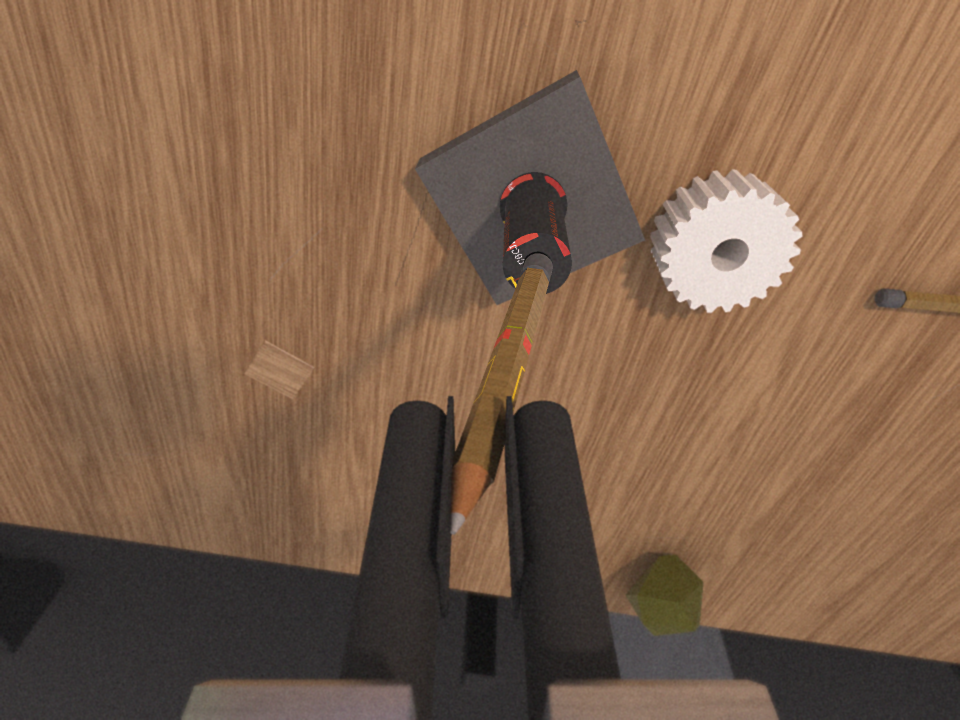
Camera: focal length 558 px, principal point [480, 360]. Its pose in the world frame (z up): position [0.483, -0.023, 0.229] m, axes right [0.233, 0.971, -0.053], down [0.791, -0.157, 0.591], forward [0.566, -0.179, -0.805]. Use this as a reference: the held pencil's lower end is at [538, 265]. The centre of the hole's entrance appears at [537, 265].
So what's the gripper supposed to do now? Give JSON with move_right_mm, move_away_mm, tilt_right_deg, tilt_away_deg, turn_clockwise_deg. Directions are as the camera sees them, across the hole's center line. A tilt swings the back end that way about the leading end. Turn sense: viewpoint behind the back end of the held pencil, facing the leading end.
{"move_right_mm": -0.5, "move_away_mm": 7.8, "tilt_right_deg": 10, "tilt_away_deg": 1, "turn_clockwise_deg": 0}
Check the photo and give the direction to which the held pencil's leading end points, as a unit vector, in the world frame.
[0.04, 0.17, -0.98]
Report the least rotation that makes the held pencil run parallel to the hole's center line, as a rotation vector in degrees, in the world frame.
[-10, 2, 0]
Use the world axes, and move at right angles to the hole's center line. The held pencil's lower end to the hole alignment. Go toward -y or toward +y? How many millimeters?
-y, 1 mm
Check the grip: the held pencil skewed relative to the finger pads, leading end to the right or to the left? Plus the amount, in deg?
right, 13.1°
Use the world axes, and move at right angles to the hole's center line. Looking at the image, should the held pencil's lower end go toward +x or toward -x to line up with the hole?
+x
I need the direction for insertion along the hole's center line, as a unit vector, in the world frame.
[0.00, 0.00, -1.00]
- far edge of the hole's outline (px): [537, 277]
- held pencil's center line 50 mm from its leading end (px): [502, 379]
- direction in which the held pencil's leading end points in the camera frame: [0.23, -0.58, 0.78]
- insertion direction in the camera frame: [0.05, -0.59, 0.80]
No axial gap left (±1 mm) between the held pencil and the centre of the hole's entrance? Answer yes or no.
no
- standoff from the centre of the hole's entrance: 16 mm
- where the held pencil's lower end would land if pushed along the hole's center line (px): [537, 240]
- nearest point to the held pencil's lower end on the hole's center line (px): [538, 291]
